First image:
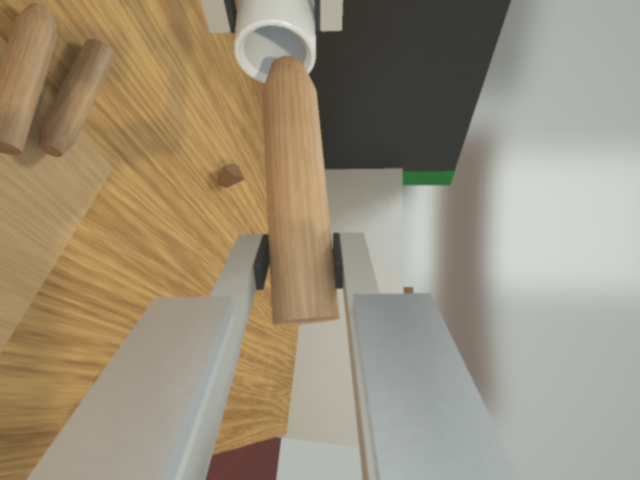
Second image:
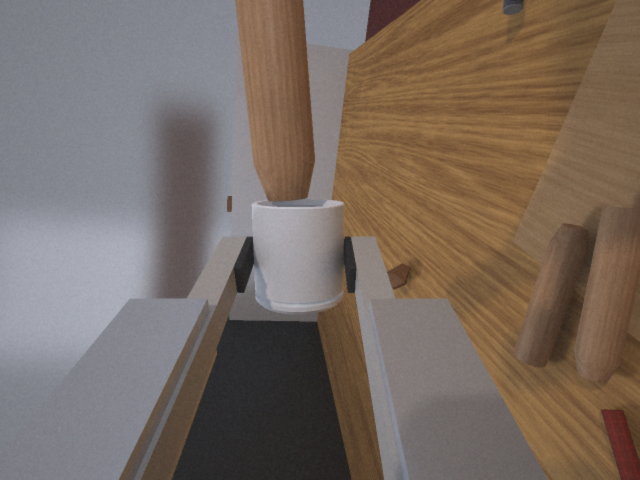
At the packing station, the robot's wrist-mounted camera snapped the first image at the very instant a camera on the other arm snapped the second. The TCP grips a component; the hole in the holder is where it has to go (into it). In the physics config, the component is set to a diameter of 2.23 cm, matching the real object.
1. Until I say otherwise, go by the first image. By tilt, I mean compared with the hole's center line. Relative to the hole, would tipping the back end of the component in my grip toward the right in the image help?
No

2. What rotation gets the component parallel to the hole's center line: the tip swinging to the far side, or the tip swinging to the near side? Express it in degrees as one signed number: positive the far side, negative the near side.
-0.8

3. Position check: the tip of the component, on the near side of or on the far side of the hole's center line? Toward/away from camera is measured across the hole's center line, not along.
far side

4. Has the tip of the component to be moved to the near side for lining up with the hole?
yes
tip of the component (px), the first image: (287, 69)
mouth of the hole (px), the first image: (275, 57)
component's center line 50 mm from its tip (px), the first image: (295, 175)
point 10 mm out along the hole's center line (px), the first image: (274, 77)
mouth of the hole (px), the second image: (298, 202)
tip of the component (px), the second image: (287, 199)
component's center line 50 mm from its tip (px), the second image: (274, 52)
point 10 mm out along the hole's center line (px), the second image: (298, 173)
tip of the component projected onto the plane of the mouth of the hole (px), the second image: (288, 201)
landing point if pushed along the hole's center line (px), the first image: (287, 68)

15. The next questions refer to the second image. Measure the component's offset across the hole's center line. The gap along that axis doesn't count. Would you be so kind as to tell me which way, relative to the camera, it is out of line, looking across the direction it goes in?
Away from the camera

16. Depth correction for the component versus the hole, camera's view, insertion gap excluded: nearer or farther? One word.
nearer

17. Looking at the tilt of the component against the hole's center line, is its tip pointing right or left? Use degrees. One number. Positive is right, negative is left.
4.3

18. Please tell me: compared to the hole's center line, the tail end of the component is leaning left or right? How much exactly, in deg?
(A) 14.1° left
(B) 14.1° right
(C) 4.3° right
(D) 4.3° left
D
